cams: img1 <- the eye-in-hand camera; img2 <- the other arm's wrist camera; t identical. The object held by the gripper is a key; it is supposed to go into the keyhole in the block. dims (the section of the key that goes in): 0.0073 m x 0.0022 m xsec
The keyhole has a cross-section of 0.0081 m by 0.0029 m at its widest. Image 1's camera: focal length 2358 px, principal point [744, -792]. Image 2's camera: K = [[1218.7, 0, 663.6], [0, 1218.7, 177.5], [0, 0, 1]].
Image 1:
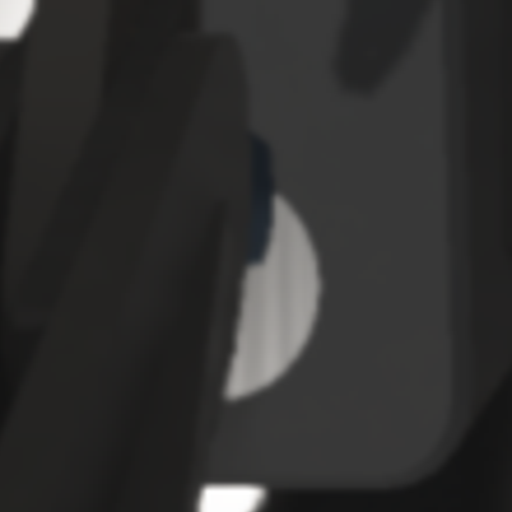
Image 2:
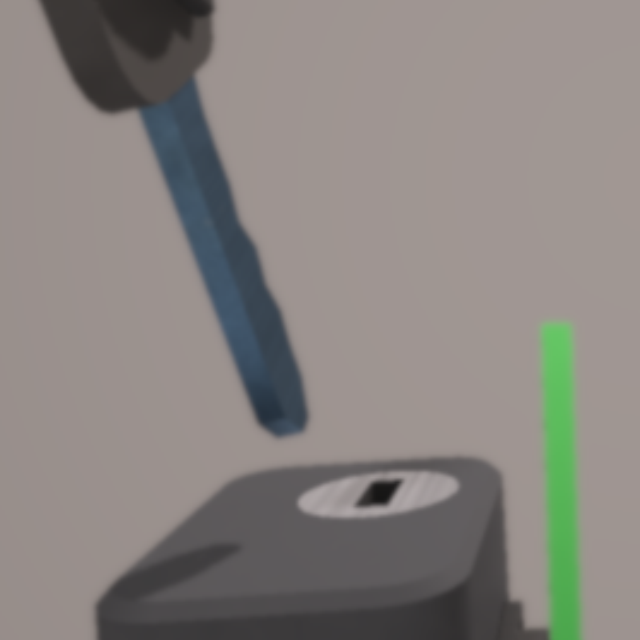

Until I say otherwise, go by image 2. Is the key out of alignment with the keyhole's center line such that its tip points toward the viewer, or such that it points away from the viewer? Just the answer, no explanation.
Away
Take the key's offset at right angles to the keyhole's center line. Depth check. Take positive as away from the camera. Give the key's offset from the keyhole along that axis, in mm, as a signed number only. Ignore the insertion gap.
-4
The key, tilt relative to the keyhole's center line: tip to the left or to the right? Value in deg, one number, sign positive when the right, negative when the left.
14
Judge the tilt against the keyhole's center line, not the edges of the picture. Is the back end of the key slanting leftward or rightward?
It slants leftward.
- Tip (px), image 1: [255, 217]
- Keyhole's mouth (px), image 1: [214, 284]
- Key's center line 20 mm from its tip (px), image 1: [193, 184]
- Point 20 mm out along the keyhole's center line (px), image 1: [82, 400]
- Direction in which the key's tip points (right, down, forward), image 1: [-0.03, 0.46, 0.89]
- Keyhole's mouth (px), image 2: [379, 493]
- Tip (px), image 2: [293, 428]
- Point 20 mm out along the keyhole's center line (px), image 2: [365, 257]
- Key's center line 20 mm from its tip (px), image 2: [209, 200]
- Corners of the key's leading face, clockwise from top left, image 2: [283, 423], [309, 417], [304, 432], [277, 438]
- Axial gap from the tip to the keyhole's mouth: 7 mm
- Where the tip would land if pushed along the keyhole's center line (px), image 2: [299, 518]
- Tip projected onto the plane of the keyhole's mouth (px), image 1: [294, 184]
